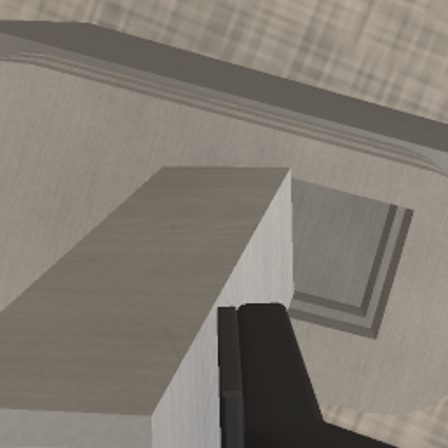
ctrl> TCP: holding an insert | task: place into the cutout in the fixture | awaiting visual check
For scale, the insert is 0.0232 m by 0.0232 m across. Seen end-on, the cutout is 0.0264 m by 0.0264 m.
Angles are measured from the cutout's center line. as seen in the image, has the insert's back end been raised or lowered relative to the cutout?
it's been lowered.
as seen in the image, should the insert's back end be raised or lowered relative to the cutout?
it should be raised.
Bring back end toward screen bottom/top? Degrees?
Toward screen top, 3°
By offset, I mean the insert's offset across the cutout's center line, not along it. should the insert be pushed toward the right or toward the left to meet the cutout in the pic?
toward the right
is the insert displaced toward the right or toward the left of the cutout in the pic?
toward the left
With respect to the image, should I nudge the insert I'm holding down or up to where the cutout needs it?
down
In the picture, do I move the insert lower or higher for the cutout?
Move it lower in the picture.
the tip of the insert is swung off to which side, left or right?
right
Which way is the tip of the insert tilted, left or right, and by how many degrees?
Right, 12 degrees
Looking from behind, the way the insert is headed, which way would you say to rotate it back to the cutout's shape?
Clockwise.
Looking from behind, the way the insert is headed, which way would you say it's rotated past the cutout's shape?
Counterclockwise.
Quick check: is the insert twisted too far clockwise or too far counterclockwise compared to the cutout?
counterclockwise
